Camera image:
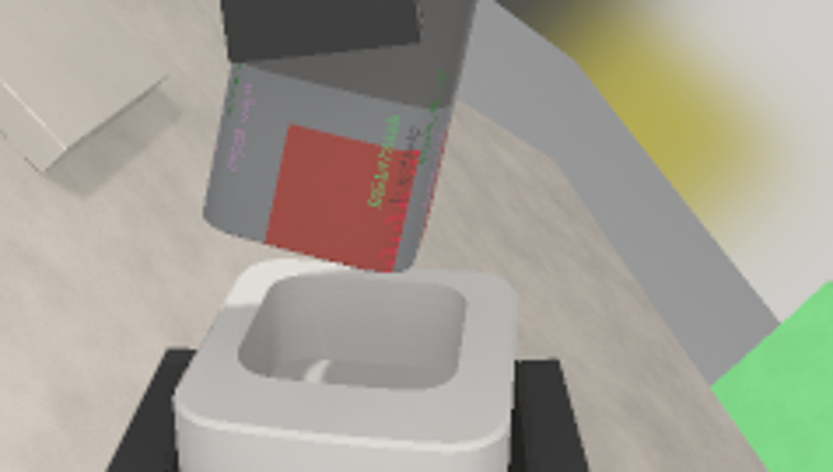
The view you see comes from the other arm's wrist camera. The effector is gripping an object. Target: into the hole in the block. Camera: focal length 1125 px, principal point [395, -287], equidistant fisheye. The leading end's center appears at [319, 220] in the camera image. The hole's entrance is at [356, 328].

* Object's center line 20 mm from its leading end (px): [347, 88]
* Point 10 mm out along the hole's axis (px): [356, 270]
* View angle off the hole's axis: 58°
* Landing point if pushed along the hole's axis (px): [321, 325]
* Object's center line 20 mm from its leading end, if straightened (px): [318, 89]
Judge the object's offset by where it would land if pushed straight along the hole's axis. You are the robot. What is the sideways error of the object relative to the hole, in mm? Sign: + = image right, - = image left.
-5.1 mm
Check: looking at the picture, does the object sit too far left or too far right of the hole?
Too far left
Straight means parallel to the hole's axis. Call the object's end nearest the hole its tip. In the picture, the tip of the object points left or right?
left
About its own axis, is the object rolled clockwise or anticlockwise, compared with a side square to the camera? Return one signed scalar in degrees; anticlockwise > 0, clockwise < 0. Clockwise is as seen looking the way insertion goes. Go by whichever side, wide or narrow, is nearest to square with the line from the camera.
-7
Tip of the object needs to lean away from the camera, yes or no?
Yes
